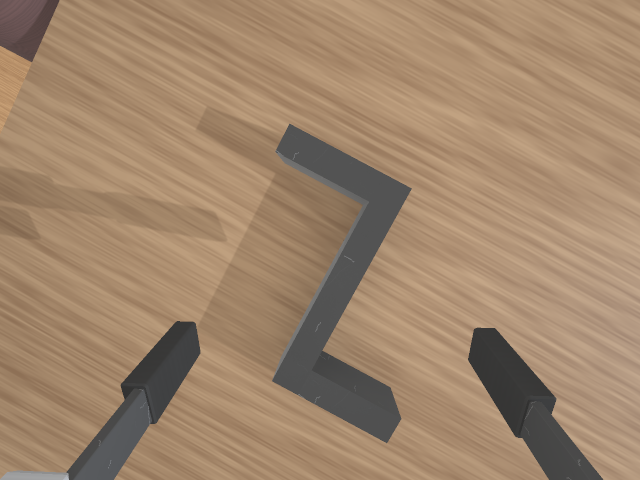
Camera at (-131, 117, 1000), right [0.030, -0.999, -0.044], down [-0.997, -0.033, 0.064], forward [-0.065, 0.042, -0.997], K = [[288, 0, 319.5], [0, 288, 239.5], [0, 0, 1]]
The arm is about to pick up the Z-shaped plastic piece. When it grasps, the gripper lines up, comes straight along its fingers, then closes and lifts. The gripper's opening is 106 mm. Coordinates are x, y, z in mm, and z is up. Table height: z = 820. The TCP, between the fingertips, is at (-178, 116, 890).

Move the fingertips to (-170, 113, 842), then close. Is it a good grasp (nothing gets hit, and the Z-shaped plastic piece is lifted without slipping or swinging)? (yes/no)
yes
